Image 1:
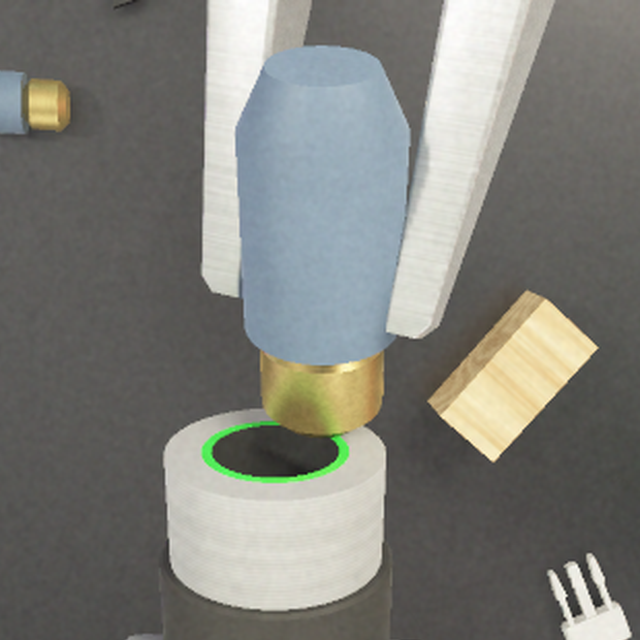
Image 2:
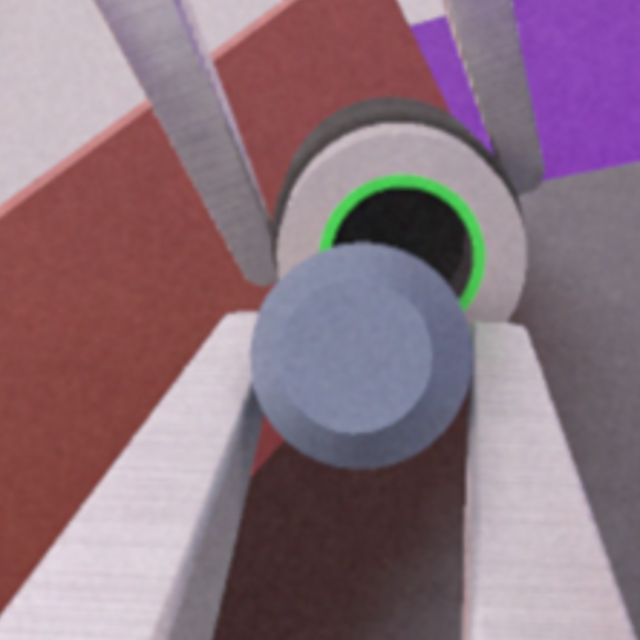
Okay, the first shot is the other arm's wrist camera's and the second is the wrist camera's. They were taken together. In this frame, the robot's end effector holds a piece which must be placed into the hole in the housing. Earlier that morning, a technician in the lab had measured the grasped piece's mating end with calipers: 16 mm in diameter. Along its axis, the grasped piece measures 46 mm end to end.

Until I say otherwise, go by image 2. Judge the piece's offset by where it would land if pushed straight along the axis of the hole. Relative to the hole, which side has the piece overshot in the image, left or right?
Left

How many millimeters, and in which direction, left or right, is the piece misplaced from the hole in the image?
2.2 mm, left

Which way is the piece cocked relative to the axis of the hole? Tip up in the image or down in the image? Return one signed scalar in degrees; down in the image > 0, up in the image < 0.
12

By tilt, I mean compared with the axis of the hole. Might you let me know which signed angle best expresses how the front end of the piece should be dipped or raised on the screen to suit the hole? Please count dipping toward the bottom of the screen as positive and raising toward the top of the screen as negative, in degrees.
-12°

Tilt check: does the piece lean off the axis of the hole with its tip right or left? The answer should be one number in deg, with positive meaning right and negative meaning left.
4

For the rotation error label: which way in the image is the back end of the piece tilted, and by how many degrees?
Left, 4°

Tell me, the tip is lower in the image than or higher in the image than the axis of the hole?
Lower

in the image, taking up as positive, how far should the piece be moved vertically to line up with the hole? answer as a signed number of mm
+10.7 mm
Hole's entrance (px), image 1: (275, 450)
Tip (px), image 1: (321, 413)
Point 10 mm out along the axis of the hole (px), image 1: (274, 376)
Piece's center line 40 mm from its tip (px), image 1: (322, 119)
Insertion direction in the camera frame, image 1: [-0.02, 0.89, 0.46]
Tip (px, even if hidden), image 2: (383, 353)
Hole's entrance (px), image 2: (402, 257)
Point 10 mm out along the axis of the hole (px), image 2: (405, 272)
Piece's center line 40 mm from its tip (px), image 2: (360, 355)
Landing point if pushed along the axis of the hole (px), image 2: (382, 350)
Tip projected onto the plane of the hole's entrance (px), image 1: (321, 422)
